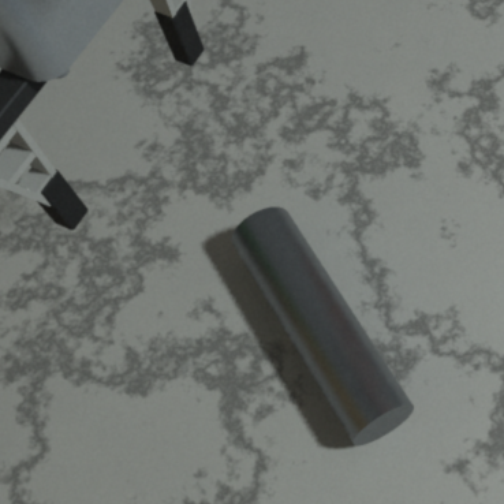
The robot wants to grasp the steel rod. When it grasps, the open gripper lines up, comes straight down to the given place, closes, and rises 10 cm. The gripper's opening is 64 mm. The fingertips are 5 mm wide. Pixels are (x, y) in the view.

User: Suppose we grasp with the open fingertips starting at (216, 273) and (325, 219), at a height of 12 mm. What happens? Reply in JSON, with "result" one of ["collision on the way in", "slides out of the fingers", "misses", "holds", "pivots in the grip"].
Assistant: {"result": "pivots in the grip"}
